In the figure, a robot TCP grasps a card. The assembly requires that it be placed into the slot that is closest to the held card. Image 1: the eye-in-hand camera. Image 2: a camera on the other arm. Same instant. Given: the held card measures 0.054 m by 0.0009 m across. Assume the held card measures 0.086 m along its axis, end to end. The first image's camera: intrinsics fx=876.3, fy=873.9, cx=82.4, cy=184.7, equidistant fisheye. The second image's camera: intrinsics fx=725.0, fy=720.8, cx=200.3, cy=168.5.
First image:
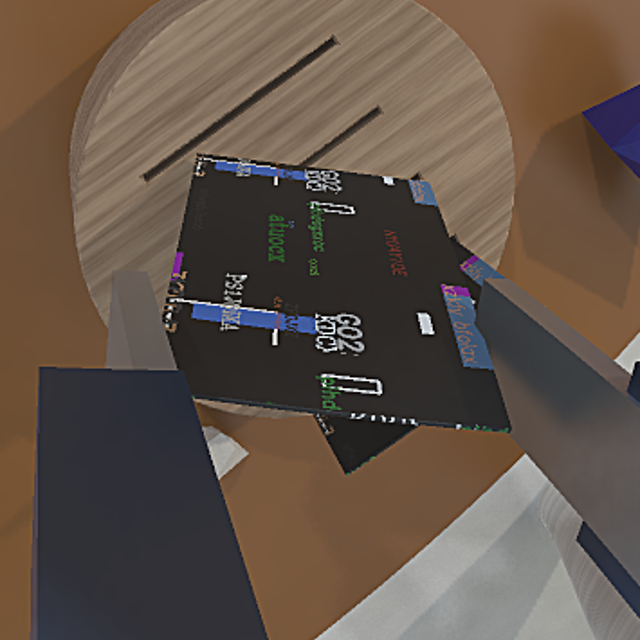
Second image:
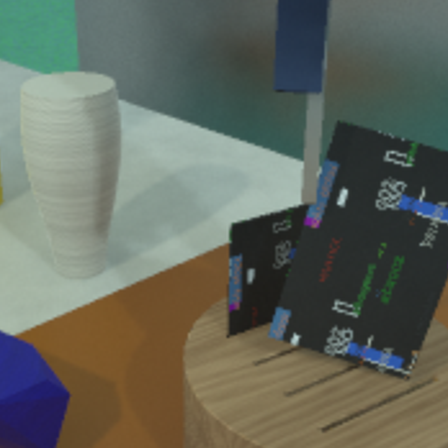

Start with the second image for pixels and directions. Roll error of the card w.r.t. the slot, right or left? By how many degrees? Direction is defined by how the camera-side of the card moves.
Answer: left, 40.1 degrees
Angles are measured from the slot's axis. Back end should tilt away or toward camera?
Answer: toward
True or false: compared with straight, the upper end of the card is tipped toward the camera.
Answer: False
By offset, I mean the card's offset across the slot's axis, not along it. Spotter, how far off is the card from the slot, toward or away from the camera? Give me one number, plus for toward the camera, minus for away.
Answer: +4.9 mm
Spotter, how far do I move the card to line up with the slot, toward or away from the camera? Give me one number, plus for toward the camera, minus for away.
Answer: -4.9 mm
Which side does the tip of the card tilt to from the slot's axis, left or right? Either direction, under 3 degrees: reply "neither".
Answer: left
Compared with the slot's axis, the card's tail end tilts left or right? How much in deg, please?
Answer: right, 12.3 degrees
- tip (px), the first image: [314, 169]
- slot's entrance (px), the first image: [288, 178]
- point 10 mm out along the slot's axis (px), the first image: [299, 189]
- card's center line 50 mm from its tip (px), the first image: [325, 283]
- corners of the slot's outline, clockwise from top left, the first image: [193, 242], [376, 108], [380, 115], [198, 248]
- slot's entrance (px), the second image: [344, 370]
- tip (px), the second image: [337, 358]
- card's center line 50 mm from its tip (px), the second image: [380, 236]
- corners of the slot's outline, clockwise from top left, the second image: [285, 392], [395, 347], [398, 349], [288, 395]
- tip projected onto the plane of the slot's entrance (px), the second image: [335, 377]
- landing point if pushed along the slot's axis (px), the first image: [303, 160]
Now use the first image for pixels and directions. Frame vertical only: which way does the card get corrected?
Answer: Toward the bottom
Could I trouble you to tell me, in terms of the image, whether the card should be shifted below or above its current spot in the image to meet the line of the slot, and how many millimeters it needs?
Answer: Below, 4.5 mm
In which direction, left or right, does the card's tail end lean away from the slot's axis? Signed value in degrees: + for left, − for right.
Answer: +13.6
